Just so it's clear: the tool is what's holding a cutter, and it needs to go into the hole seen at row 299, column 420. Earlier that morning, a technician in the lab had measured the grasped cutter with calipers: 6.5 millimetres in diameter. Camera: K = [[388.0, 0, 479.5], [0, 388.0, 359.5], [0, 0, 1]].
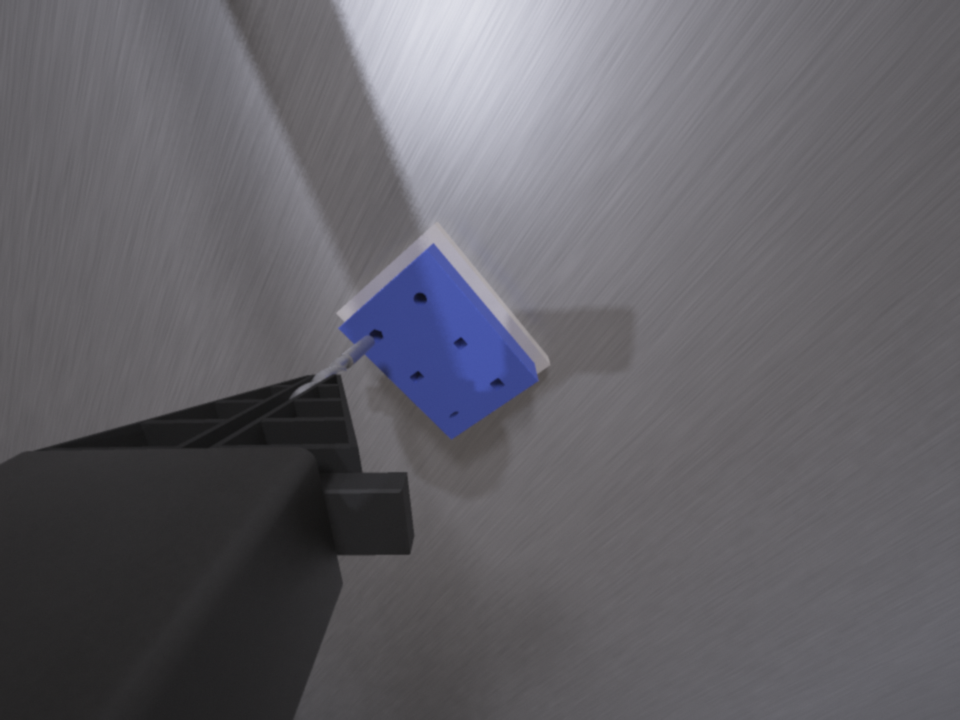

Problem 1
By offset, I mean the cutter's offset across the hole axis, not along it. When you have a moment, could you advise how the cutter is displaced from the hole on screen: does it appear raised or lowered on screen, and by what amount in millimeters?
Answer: Lowered, 17.4 mm

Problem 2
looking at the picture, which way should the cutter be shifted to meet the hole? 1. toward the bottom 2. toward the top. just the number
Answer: 2

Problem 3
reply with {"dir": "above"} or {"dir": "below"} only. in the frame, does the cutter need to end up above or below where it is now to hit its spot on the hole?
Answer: {"dir": "above"}

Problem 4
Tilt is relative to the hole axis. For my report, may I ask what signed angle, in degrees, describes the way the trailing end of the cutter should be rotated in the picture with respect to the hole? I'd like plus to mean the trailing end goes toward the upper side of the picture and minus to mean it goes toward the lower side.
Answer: -8°

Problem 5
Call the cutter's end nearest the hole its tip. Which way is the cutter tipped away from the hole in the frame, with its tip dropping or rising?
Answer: dropping

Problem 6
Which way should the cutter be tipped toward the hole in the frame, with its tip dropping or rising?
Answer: rising

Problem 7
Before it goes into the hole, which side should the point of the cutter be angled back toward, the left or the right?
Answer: It should be angled back toward the right.

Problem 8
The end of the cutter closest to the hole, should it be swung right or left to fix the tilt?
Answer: It should be swung right.

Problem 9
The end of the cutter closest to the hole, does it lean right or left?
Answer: It leans left.

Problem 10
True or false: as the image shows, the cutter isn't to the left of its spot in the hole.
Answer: False

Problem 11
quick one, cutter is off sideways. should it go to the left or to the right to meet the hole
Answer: to the right
